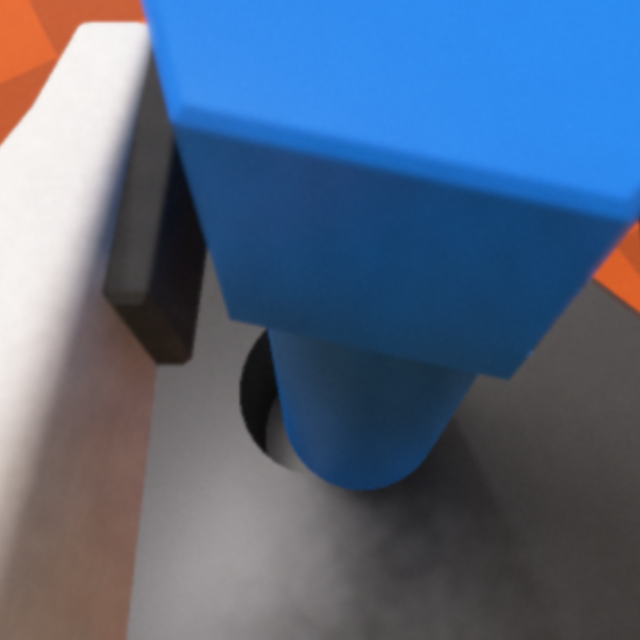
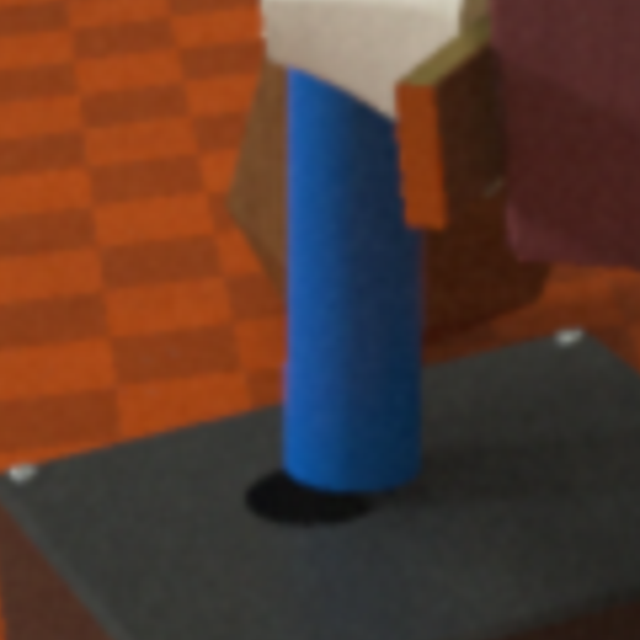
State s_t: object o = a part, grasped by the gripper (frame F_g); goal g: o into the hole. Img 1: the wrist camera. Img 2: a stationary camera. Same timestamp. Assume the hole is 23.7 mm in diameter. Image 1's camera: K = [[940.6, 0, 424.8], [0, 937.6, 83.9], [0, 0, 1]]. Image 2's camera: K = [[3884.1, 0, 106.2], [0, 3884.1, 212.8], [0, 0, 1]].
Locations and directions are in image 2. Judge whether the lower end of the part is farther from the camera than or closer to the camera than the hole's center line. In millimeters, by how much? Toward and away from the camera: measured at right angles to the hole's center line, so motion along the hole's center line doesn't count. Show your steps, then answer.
Image 2: leading end at (353, 465), hole at (319, 493)
Image 1: leading end at (363, 404), hole at (326, 384)
Let g be the gap along the axis, d the offset away from image 2's camera, and s the offset to the right in image 2
s ≈ 5.6 mm
In image 2 it looks 3.7 mm out along the axis: 0.9 g + 0.43 d = 3.7
In image 1 it looks 3.8 mm across the axis (right is positive): 0.99 d + 0.15 s = 3.8
Solving: g = 2.7 mm, d = 3.0 mm
Answer: Farther, 3.0 mm
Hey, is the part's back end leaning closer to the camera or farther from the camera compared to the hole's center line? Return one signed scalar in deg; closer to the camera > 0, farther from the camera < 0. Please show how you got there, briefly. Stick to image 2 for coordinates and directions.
If it were straight, the part would be seen about 65° from end-on
It's seen about 68° from end-on
Its back end leans 68 - 65 = 3° farther from the camera, so its leading end points closer to the camera
Answer: -3
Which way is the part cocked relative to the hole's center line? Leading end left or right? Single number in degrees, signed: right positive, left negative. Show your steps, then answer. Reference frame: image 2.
Leading end at (353, 465)
50 mm back along its center line: (356, 160)
If it were straight, that would be at (324, 168)
The difference has a component of 33.1 px right
At about 6.58 px/mm, that's 33.1 / 6.58 = 5.0 mm
Its back end leans asin(5.0 / 50) = 6° that way, so its leading end points left
Answer: -6
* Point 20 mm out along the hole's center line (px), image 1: (311, 335)
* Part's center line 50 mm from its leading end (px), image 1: (386, 286)
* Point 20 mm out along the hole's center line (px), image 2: (308, 376)
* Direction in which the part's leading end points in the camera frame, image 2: [0.01, 0.95, 0.31]
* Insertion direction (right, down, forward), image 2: [0.11, 0.93, 0.36]
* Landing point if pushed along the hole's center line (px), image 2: (354, 481)
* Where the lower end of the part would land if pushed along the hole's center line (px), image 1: (364, 409)
